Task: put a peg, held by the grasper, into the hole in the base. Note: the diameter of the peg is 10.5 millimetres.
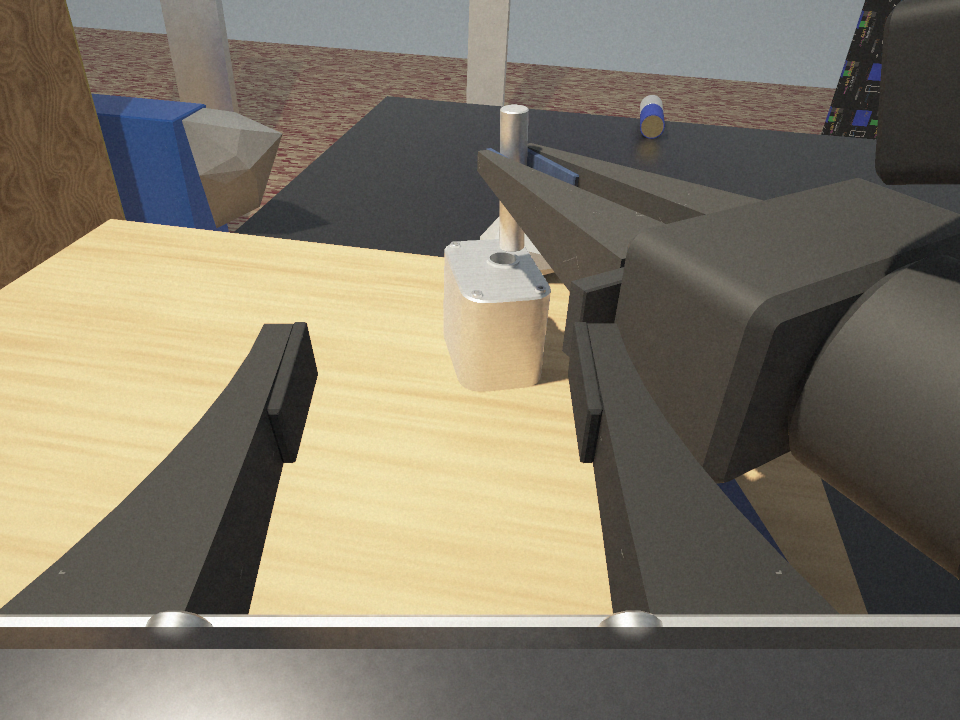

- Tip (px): (511, 246)
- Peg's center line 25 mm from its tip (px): (512, 189)
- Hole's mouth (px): (503, 258)
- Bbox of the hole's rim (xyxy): [489, 252, 516, 264]
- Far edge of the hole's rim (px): (503, 252)
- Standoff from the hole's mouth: 7.4 mm
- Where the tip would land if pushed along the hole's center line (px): (510, 262)
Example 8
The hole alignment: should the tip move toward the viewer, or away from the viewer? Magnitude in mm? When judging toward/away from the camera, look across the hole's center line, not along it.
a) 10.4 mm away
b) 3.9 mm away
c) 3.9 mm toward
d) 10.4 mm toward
b
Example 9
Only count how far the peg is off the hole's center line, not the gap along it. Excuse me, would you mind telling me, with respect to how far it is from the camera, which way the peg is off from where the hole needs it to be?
Too near the camera
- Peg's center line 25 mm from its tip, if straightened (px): (516, 189)
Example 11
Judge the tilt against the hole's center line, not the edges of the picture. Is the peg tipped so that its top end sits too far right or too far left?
left
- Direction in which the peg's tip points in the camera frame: [0.01, 0.81, 0.59]
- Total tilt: 3 degrees
